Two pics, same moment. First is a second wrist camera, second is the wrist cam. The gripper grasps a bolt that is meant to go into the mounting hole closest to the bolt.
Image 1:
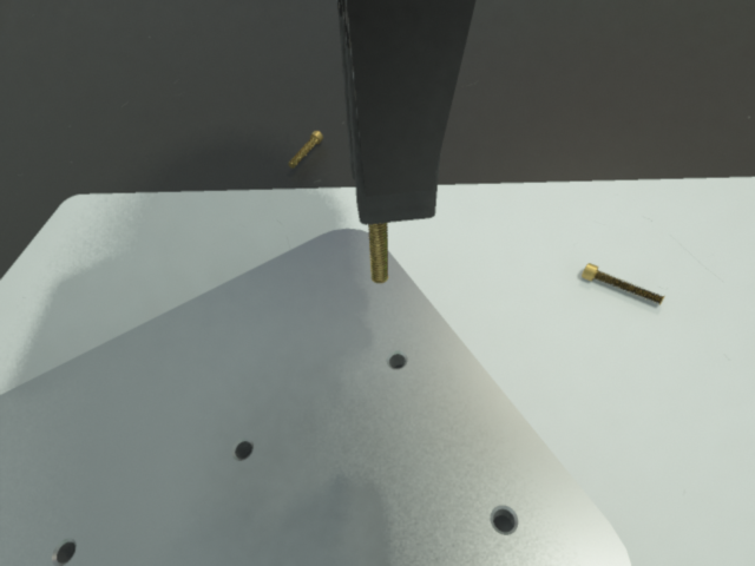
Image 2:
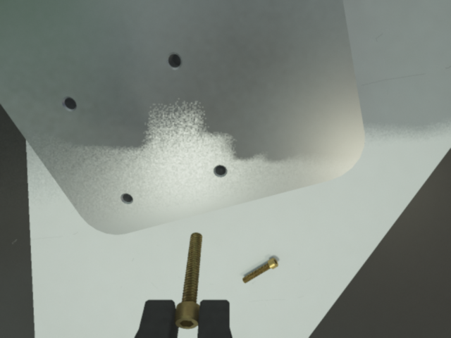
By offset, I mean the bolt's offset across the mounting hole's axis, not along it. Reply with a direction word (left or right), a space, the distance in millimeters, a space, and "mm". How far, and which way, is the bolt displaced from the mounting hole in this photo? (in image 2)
left 3.0 mm
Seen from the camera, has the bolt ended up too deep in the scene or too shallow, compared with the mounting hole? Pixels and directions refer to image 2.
Too deep
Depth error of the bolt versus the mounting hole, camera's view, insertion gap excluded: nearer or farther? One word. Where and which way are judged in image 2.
farther
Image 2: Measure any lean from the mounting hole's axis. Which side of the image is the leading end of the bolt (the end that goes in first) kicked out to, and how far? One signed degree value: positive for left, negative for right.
6°
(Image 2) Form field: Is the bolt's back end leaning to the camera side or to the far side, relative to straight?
The back end leans 7° to the far side.
